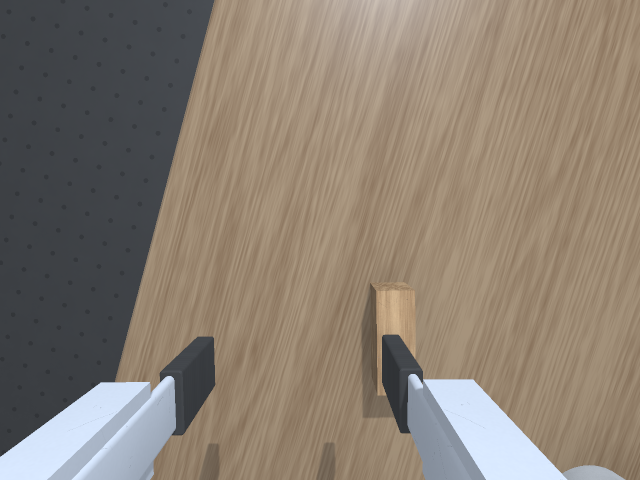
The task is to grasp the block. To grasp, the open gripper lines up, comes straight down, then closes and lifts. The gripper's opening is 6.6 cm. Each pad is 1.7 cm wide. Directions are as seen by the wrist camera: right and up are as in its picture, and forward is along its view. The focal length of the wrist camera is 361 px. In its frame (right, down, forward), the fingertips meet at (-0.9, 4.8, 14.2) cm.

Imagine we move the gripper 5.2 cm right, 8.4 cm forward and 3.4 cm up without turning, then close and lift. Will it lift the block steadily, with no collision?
No.

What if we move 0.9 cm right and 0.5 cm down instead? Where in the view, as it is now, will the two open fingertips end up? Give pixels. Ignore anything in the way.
(237, 373) and (404, 371)

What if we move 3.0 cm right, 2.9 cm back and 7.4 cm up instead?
(283, 156) and (492, 154)

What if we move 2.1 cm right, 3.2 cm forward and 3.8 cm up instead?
(276, 260) and (413, 258)

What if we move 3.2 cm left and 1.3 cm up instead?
(133, 328) and (300, 327)
